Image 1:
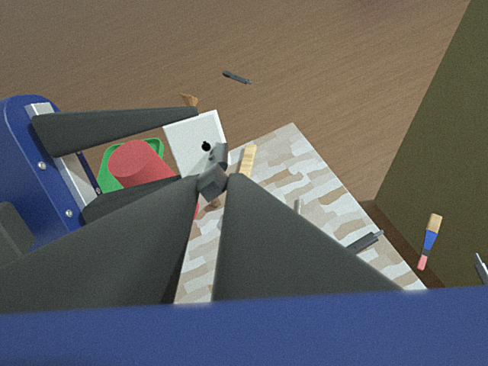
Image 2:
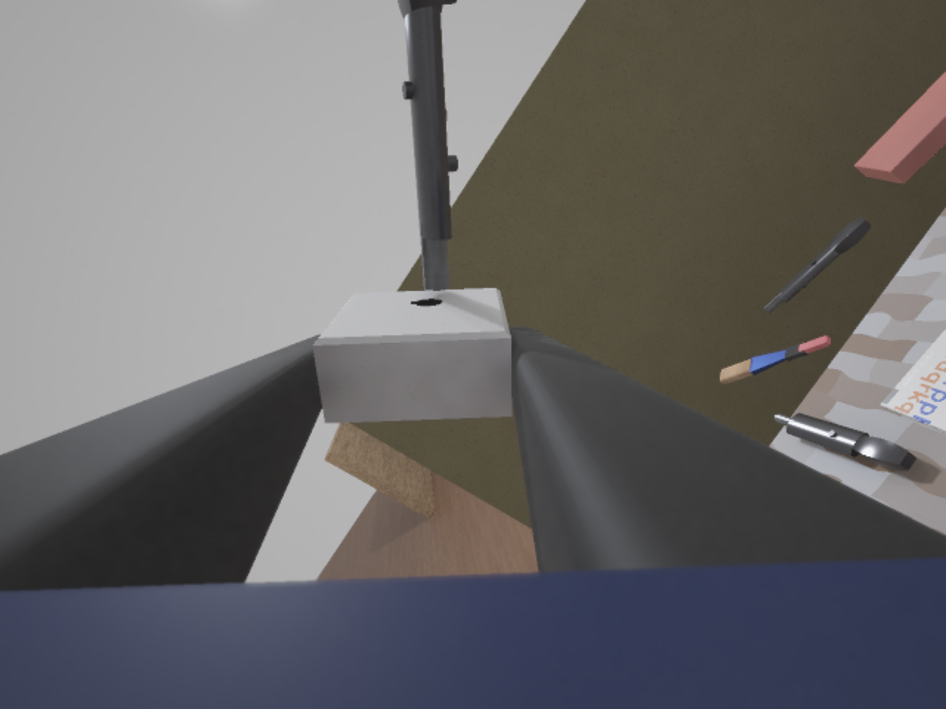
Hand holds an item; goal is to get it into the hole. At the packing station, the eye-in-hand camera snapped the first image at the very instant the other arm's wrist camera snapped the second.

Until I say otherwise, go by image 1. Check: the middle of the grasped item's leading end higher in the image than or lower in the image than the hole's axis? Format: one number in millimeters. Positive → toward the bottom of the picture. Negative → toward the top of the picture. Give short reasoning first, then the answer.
Tip at (219, 146), hole at (206, 146)
Gap along the axis ≈ 1.0 mm
Pushed straight in, it lands at (219, 145)
Its miss has a component of 0.8 px toward the top of the picture
Scale that way ≈ 1.5 px/mm
Offset = 0.8 / 1.5 = 0.5 mm
Answer: -0.5
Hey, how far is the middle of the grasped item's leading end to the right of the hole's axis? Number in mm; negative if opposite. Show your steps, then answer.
Tip at (219, 146), hole at (206, 146)
Gap along the axis ≈ 1.0 mm
Pushed straight in, it lands at (219, 145)
Its miss has a component of 13.7 px right
Scale that way ≈ 1.53 px/mm
Offset = 13.7 / 1.53 = 9.0 mm
Answer: 9.0
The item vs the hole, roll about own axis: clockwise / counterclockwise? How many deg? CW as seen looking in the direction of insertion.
19° counterclockwise
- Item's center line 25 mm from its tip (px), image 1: (217, 155)
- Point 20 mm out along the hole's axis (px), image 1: (202, 154)
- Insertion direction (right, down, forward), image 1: [-0.04, -0.34, 0.94]
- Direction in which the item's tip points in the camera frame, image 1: [-0.04, -0.34, 0.94]
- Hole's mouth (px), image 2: (428, 302)
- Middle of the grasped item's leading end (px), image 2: (438, 288)
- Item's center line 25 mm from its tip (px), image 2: (432, 177)
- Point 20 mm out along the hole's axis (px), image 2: (422, 209)
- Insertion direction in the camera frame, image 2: [0.04, 0.93, 0.36]
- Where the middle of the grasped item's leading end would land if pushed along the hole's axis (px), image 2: (439, 292)
